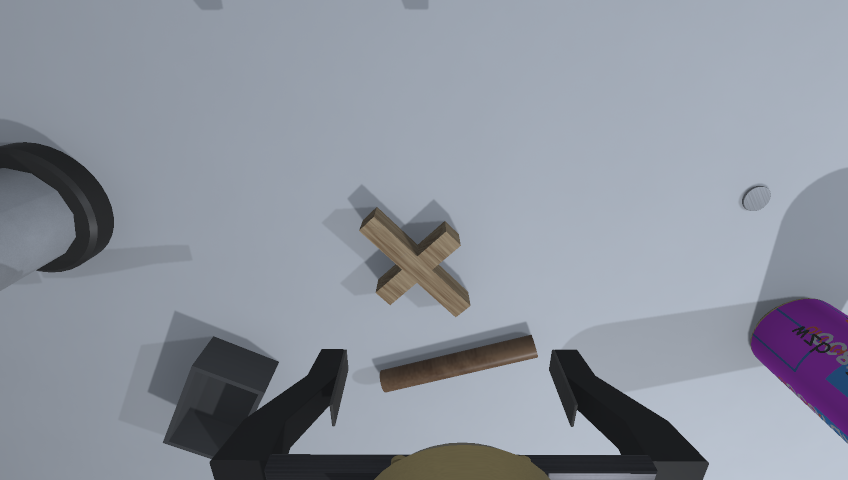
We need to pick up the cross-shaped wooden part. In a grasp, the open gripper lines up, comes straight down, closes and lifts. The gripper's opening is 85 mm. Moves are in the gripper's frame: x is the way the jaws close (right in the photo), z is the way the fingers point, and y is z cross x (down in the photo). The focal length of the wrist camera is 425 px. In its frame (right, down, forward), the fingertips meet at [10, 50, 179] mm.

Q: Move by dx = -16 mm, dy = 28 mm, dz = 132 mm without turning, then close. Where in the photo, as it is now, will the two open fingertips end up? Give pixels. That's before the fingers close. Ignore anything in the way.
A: [359, 268] and [475, 268]

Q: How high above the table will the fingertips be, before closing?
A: 12 mm

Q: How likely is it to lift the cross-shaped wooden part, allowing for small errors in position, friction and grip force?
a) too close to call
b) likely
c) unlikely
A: b

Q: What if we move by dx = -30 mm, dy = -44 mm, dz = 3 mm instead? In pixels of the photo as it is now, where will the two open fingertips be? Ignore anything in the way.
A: [262, 262] and [484, 262]
